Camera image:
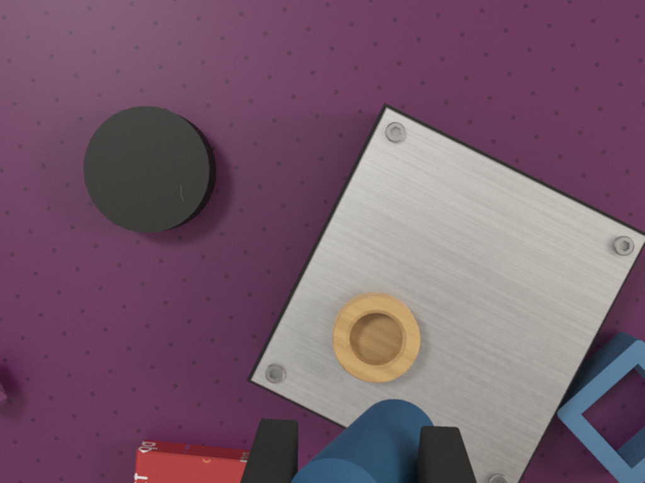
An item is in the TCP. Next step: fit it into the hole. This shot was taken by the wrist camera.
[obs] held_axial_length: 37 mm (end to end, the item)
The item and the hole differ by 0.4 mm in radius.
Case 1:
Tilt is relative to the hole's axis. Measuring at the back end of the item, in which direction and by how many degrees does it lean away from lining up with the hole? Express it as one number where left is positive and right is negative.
+18°

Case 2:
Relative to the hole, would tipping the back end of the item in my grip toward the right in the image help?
Yes

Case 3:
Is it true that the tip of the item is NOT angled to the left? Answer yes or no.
yes

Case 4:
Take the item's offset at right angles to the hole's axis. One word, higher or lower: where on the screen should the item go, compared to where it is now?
higher

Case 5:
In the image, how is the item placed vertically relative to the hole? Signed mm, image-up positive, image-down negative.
-0.9 mm
